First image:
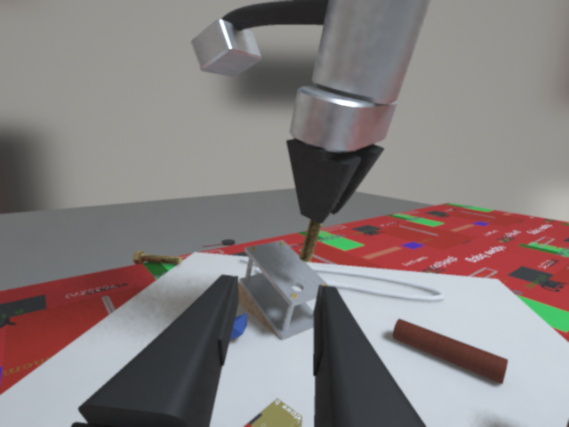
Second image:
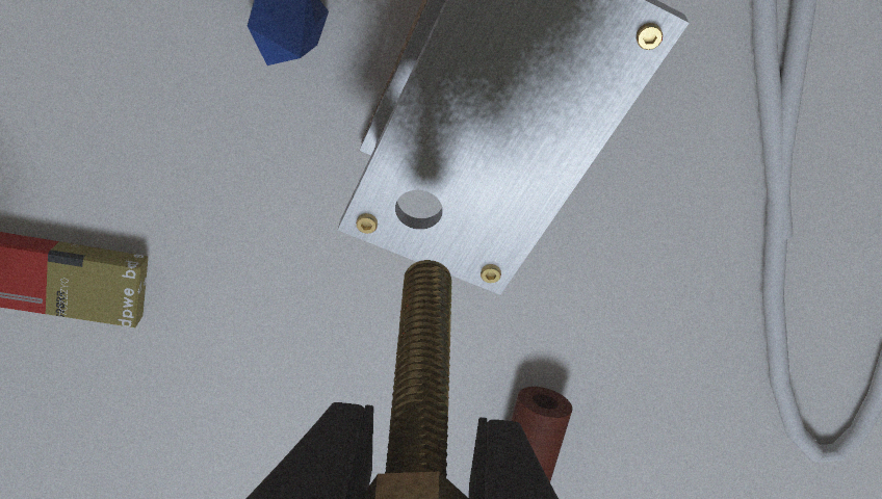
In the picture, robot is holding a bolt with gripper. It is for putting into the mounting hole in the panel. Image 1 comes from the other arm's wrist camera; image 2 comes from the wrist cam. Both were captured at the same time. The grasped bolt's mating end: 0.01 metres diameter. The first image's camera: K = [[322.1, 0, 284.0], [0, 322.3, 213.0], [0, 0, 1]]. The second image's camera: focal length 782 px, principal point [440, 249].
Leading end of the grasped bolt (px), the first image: [304, 259]
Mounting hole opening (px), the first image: [296, 286]
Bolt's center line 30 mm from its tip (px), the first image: [314, 227]
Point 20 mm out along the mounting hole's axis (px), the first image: [302, 267]
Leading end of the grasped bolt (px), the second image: [428, 277]
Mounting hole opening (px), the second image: [418, 210]
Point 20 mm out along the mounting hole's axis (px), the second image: [411, 263]
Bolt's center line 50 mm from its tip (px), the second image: [415, 483]
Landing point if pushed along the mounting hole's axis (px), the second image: [435, 206]
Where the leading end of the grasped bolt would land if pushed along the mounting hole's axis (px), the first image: [297, 283]
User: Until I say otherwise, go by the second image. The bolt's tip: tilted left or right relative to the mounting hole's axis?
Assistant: Left
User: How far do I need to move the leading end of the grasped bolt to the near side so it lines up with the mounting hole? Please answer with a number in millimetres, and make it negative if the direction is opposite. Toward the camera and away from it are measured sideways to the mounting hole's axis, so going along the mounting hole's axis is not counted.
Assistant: -1.6
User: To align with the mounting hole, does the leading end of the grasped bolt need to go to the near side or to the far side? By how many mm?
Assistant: Far side, 1.6 mm
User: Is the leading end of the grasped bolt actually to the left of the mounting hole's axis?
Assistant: No
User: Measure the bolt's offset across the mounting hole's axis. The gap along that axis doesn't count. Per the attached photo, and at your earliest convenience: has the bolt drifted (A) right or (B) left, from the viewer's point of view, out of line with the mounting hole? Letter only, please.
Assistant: A
